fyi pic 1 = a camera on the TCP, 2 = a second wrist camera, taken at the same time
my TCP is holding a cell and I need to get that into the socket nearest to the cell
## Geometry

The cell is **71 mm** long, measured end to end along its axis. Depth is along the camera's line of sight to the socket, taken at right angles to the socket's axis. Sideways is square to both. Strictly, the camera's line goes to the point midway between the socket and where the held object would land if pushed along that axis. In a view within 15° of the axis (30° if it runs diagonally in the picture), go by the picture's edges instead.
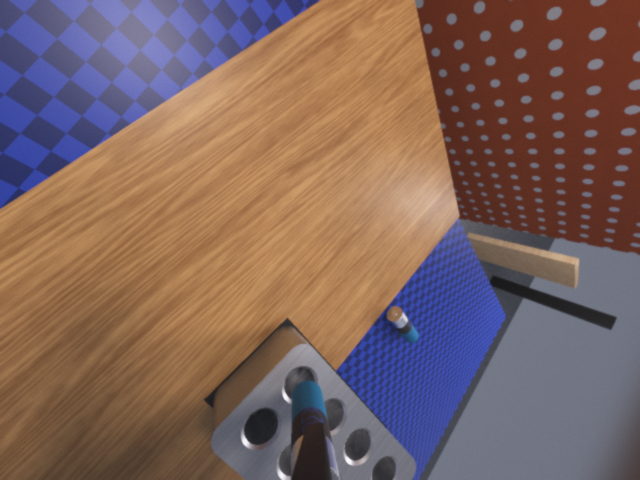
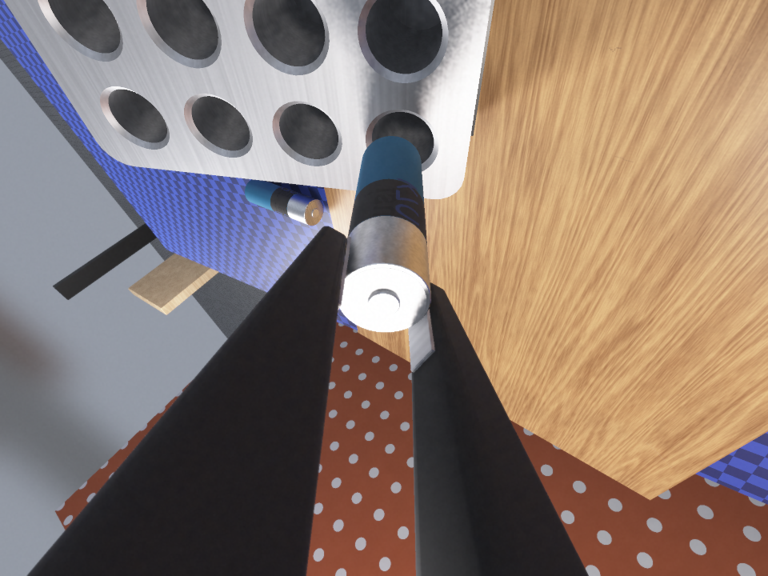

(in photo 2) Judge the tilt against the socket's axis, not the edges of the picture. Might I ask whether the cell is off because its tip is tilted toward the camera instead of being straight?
No
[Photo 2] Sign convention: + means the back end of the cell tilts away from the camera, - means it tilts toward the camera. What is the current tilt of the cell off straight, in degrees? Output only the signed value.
-14
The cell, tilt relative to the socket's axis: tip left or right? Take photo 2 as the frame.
left
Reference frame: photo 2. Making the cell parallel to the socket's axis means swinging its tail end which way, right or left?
left
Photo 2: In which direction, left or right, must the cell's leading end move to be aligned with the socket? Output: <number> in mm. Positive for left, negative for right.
-1.4
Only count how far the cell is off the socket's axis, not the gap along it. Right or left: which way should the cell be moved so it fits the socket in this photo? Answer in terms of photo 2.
right
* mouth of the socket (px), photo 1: x=300, y=385
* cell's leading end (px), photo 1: x=307, y=395
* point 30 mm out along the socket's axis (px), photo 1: x=314, y=408
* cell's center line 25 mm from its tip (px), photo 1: x=309, y=419
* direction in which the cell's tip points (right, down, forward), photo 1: [-0.10, 0.04, 0.99]
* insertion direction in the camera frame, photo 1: [-0.35, 0.05, 0.93]
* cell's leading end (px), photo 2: x=391, y=165
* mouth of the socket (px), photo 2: x=401, y=144
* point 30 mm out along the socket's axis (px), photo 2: x=385, y=197
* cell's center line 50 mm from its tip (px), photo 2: x=386, y=248
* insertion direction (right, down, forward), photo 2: [0.19, -0.78, 0.60]
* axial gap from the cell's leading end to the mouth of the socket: 12.9 mm
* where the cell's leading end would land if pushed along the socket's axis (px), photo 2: x=397, y=144
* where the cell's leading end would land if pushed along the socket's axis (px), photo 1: x=301, y=386
